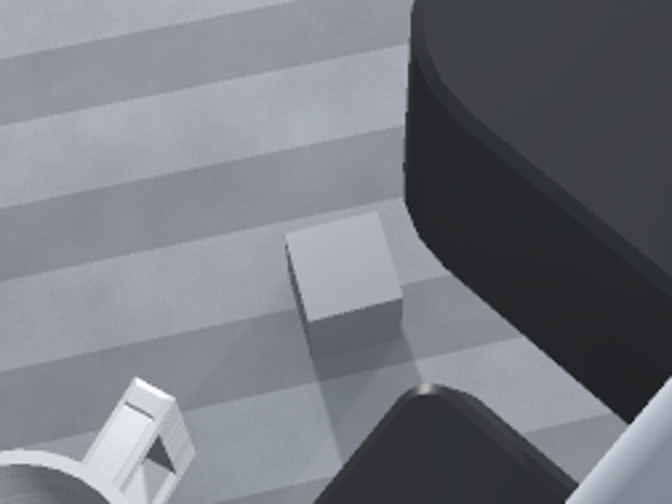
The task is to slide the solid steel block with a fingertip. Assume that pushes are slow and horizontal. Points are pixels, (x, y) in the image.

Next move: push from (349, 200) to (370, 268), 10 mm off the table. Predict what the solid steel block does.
It slides, and turns clockwise by about 35° (seen from above).
